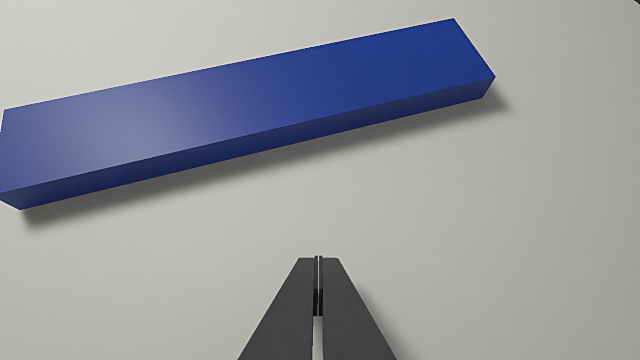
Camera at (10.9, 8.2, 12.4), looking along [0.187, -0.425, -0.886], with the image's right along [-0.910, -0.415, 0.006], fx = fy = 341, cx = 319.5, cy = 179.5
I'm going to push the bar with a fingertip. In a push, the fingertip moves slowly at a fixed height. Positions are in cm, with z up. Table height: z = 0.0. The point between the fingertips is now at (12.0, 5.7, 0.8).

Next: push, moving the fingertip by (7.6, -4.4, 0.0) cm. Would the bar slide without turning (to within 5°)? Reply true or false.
false

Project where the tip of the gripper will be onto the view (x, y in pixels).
(201, 103)

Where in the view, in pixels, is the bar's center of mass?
(261, 103)
